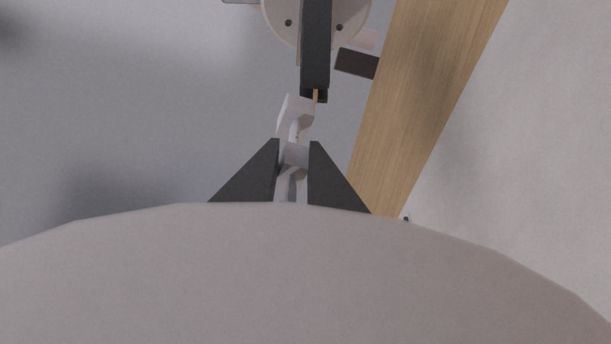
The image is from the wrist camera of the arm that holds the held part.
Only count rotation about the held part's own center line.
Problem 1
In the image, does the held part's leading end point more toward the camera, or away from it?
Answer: Away

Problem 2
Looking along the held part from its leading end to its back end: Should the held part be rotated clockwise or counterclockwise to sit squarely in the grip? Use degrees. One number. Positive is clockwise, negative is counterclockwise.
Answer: 14.7

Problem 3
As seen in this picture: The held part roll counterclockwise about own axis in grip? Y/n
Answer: No

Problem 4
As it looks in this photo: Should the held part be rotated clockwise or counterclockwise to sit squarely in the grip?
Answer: Counterclockwise
